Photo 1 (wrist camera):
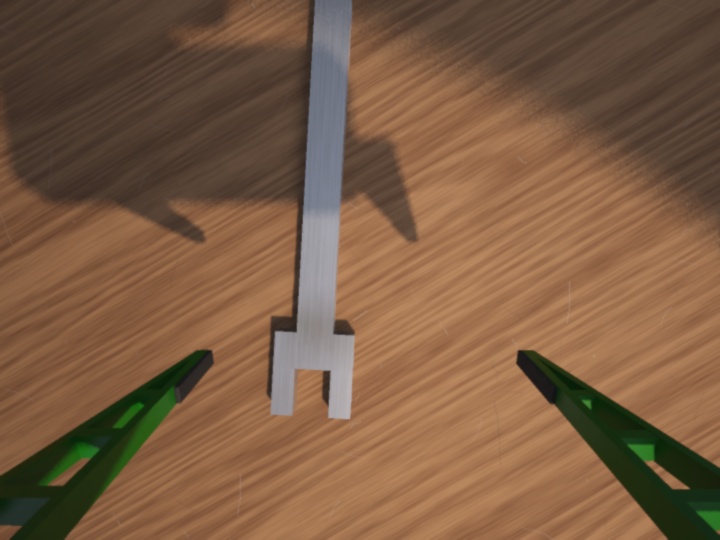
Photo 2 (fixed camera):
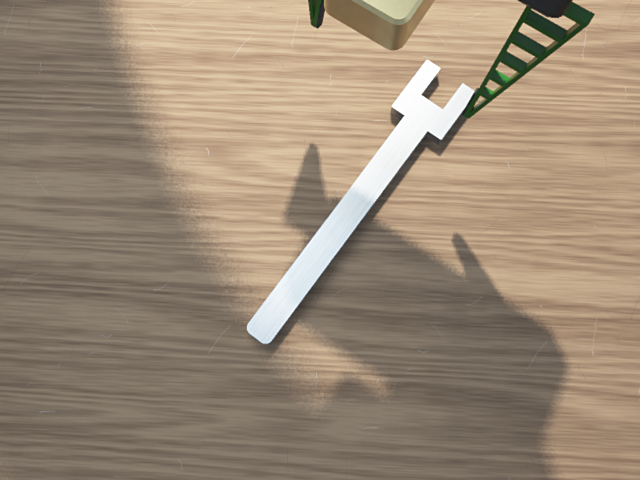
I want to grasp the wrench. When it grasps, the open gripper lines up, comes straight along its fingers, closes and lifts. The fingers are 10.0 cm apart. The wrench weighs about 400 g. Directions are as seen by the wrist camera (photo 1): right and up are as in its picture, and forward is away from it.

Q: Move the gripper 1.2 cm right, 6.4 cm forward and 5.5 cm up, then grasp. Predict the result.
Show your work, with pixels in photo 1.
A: Open fingertips: (291, 220) and (482, 219)
Their height above the table: 0.7 cm
Way in: clear.
The fingers overlap it by 0.4 cm from their tips.
Width at the pads: 1.7 cm
Once gripped, the pads press on it head-on.
Weight: about 400 g
Center of mass: (322, 221)
The pads can hold that.
Answer: It's held firmly, and lifts cleanly.
